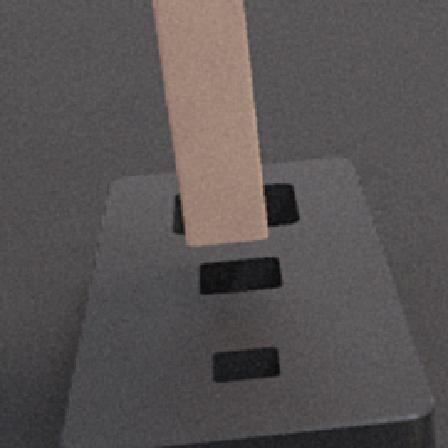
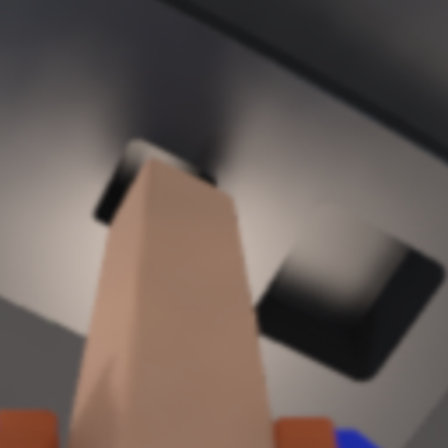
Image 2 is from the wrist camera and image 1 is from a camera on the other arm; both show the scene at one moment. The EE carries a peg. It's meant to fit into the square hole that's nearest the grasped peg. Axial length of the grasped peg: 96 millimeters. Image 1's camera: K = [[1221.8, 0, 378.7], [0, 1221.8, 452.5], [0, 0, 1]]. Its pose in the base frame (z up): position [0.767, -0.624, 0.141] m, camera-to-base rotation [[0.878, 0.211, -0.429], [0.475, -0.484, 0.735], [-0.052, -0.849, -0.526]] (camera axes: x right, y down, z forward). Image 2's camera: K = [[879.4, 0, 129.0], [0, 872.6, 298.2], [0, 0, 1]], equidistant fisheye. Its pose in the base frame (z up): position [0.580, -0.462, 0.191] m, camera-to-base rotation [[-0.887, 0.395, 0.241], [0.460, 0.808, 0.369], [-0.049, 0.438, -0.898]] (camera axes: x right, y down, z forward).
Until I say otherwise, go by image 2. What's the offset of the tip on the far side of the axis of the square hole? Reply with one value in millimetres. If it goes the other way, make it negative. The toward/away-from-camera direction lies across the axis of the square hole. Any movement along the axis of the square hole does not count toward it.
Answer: -0.3
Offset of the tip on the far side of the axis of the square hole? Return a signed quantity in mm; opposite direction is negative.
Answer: -0.3
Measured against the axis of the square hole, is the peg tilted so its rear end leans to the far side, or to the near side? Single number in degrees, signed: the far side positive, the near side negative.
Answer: 0
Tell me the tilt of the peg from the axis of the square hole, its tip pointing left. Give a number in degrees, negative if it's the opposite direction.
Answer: 0
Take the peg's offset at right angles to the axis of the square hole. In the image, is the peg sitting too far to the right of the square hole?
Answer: Yes
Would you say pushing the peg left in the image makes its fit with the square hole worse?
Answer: No
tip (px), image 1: (227, 228)
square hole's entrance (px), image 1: (239, 275)
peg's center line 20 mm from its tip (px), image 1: (216, 141)
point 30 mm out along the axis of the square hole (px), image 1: (224, 147)
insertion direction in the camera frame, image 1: [0.05, 0.85, 0.53]
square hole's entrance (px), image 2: (154, 199)
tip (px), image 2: (170, 217)
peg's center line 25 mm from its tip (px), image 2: (169, 273)
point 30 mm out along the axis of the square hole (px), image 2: (150, 260)
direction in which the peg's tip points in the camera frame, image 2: [0.05, -0.44, 0.90]
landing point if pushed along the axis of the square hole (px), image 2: (170, 198)
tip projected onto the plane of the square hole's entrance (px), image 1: (232, 271)
